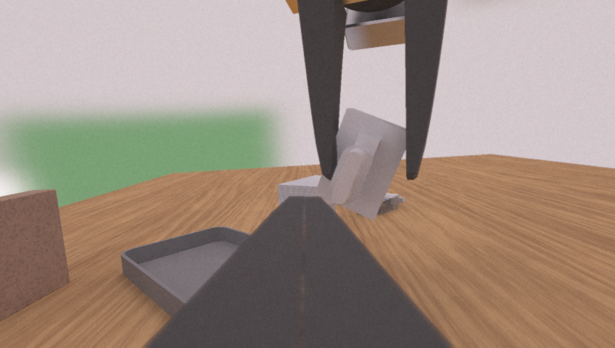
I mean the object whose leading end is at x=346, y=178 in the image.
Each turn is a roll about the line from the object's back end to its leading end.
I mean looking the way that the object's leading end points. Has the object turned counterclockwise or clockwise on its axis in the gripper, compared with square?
Counterclockwise
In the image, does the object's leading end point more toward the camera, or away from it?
Toward
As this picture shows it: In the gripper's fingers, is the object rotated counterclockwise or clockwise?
Clockwise
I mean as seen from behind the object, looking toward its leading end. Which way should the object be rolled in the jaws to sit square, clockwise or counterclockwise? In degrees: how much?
Clockwise, 25°
